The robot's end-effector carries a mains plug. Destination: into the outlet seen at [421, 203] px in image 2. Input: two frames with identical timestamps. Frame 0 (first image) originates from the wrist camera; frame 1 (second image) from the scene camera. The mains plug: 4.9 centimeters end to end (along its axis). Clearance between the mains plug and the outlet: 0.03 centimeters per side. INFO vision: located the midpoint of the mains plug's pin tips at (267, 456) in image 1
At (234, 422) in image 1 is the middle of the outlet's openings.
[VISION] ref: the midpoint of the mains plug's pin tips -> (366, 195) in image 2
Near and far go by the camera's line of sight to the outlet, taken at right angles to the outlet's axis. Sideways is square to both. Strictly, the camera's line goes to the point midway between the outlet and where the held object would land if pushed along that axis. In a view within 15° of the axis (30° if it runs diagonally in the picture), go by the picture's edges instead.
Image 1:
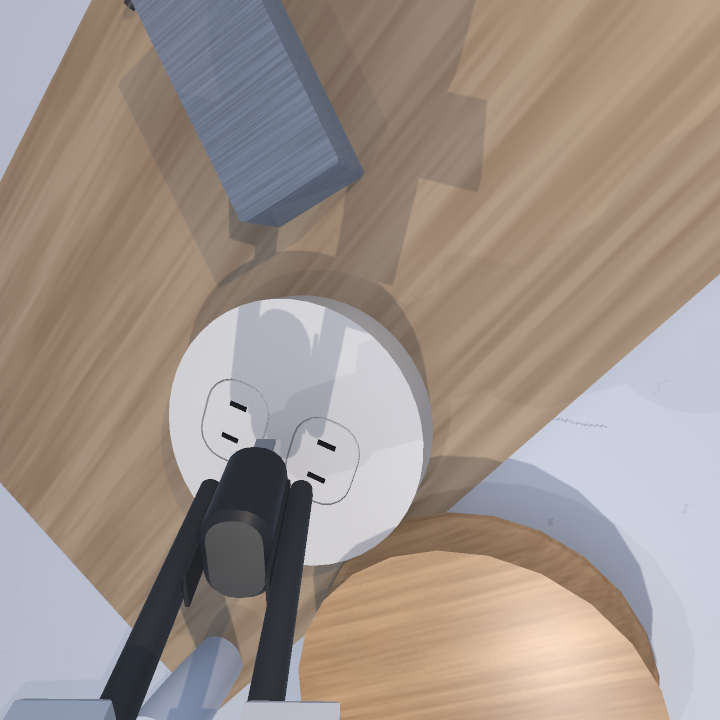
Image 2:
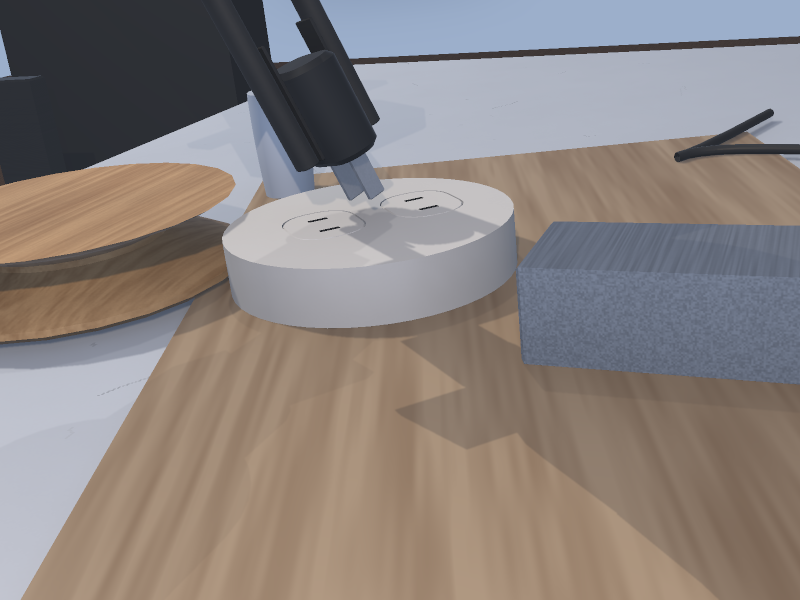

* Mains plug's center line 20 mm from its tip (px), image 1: (256, 492)
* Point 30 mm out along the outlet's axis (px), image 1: (182, 450)
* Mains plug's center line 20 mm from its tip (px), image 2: (338, 143)
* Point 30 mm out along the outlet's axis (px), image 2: (412, 115)
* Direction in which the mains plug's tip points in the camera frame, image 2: [0.45, 0.82, 0.36]
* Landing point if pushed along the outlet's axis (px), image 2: (368, 211)
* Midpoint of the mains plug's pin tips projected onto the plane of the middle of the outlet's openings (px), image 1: (274, 450)
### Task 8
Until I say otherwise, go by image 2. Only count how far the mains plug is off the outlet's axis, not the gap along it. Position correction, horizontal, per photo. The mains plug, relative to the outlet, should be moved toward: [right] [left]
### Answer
Right
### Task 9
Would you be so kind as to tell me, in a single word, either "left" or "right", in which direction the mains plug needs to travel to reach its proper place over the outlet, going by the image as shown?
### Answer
right
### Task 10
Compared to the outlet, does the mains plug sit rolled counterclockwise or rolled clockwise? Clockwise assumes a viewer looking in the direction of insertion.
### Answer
Counterclockwise
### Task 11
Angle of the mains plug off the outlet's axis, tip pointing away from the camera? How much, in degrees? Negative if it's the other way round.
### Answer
+2
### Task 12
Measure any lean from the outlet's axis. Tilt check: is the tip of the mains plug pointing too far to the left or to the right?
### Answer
right
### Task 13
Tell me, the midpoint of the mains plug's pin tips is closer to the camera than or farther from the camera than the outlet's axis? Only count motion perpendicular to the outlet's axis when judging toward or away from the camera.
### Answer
Closer
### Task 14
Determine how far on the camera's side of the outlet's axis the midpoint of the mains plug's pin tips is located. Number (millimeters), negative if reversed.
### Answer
+2.6
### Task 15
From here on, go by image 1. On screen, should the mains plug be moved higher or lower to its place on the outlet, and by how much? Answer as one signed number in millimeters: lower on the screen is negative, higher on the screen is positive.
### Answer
+16.3 mm
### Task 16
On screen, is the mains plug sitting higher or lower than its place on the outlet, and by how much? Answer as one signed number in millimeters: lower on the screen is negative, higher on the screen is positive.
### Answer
-16.3 mm
